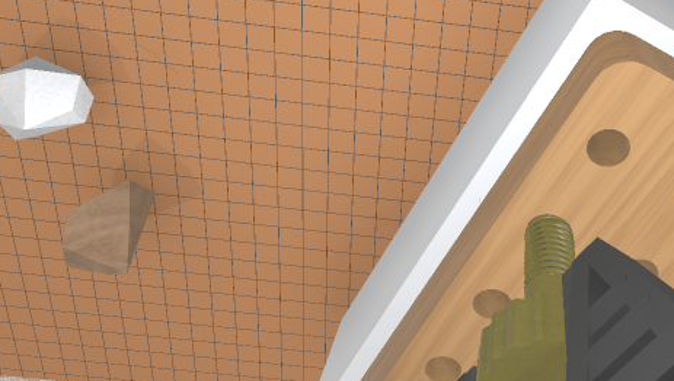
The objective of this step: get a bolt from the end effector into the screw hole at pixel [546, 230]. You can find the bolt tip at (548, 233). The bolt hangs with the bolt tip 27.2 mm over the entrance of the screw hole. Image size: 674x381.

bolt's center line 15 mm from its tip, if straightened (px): (551, 305)
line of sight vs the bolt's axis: 40 degrees
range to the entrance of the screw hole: 13.9 cm
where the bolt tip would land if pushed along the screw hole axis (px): (545, 144)
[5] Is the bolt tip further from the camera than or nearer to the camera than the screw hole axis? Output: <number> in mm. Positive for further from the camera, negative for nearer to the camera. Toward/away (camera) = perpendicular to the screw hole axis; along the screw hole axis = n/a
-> -21.9
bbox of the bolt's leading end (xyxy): [525, 214, 572, 252]
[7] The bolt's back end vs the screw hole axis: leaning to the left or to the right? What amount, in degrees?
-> 0 degrees
